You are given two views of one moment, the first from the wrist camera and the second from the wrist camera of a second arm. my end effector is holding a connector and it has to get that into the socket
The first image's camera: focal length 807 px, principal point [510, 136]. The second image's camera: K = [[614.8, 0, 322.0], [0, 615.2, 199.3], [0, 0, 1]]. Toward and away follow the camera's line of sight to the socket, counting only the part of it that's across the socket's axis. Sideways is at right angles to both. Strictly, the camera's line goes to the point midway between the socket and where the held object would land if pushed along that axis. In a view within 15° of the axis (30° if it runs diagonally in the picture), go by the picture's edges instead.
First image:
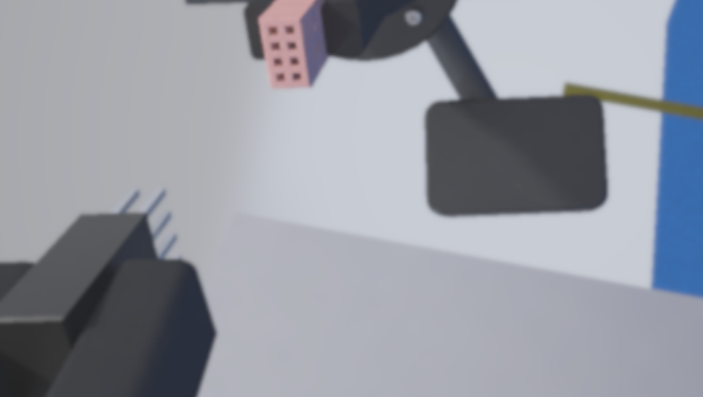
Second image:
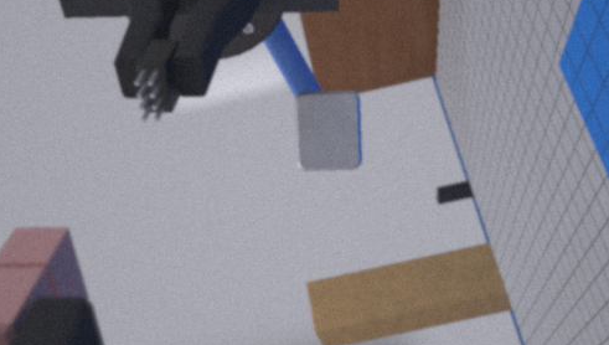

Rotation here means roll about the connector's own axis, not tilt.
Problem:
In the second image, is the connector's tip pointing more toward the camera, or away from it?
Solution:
toward
